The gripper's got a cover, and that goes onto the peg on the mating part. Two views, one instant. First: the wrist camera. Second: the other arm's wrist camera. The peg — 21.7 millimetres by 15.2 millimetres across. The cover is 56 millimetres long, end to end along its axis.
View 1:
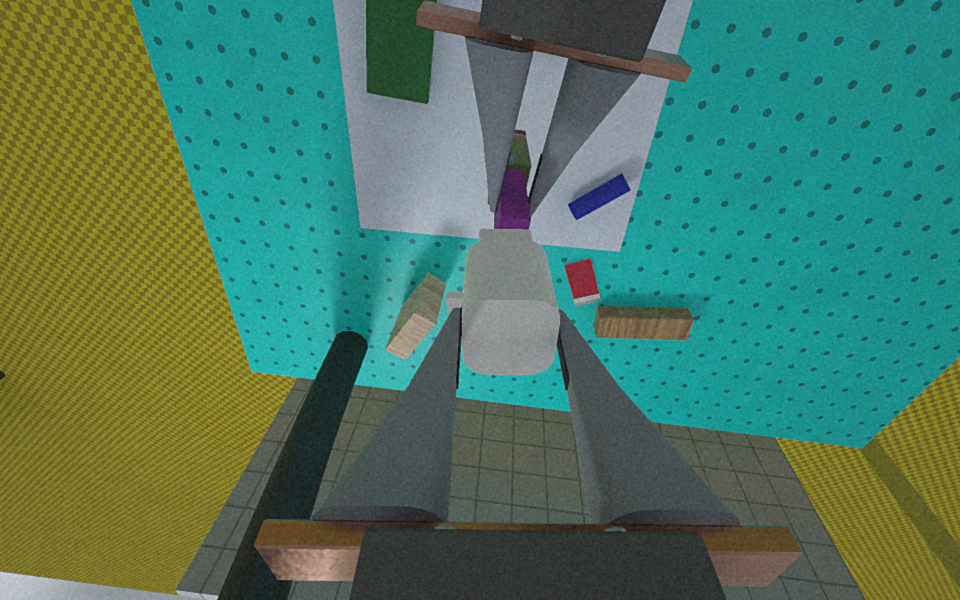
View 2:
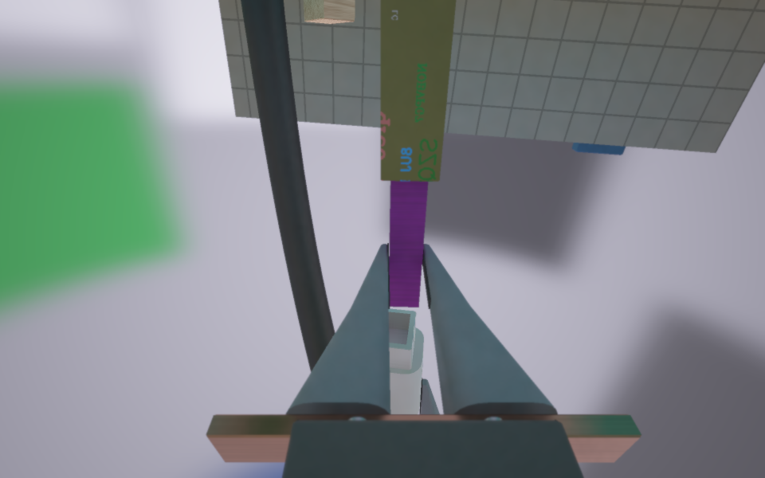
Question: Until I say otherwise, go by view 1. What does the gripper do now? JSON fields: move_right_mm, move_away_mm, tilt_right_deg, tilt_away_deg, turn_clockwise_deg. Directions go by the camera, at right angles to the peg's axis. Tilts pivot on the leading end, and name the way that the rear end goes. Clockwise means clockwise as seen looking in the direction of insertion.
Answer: {"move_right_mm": 4.3, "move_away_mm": 2.1, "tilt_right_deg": -1, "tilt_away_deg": 0, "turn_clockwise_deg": 7}
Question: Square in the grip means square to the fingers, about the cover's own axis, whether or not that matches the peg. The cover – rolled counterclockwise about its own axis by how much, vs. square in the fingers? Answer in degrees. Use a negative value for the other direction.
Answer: 0
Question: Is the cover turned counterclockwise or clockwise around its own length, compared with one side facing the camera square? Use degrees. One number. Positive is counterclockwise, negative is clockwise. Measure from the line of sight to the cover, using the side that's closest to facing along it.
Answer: -6
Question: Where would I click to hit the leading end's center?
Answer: [503, 257]
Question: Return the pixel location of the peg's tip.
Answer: [511, 237]
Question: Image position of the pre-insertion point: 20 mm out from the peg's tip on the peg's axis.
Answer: [513, 258]
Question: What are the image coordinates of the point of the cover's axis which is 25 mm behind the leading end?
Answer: [506, 289]
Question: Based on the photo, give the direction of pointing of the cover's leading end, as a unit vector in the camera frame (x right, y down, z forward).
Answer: [0.01, -0.61, 0.80]
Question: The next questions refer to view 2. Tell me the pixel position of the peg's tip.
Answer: [403, 293]
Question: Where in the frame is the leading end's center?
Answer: [393, 326]
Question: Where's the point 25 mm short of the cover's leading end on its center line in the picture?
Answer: [393, 358]
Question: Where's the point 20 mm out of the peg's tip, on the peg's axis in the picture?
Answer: [401, 321]
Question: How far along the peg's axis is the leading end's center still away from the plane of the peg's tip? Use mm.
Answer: 23 mm
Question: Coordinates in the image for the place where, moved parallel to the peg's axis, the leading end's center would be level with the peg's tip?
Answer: [394, 294]
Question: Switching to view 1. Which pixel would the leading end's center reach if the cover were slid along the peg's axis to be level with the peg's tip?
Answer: [503, 234]
